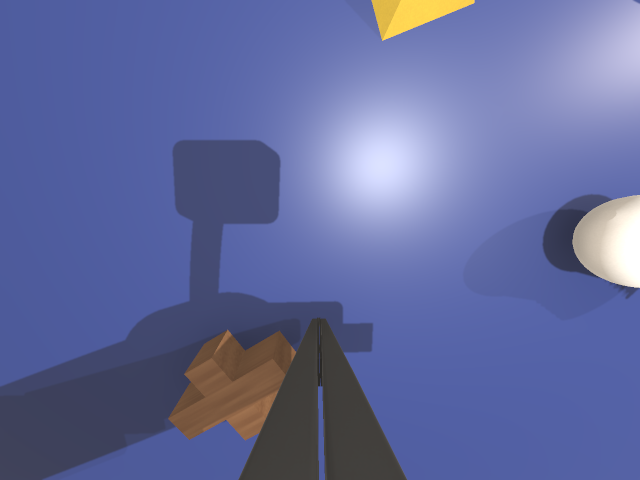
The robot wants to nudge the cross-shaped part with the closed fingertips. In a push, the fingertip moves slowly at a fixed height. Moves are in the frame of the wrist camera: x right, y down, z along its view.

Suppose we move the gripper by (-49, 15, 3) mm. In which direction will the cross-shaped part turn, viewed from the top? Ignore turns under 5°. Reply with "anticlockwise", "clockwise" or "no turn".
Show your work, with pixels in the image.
The push goes from (319, 329) to (238, 353).
In the image, it goes mostly left.
The center of mass is at (236, 383). Projected to the push's height, it's at (237, 379).
The push's line passes above the center of mass.
Pushing left, above the center of mass, turns it counterclockwise.
Answer: anticlockwise
